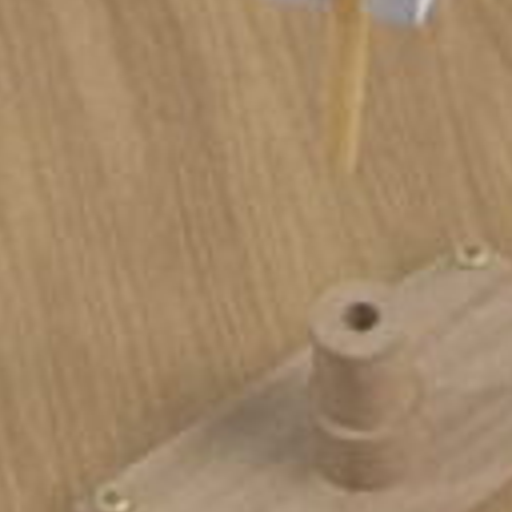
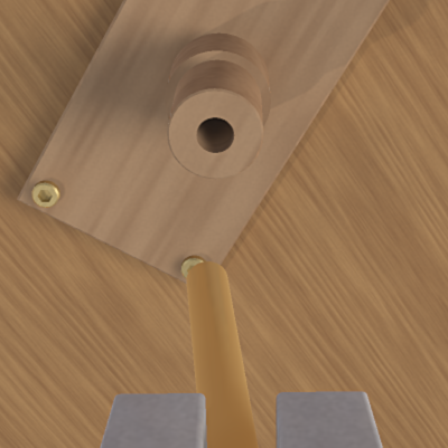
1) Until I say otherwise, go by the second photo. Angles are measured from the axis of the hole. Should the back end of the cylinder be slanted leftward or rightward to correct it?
It should be slanted leftward.
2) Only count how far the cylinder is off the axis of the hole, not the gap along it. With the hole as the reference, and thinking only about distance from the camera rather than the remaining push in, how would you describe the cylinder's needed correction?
Closer to the camera
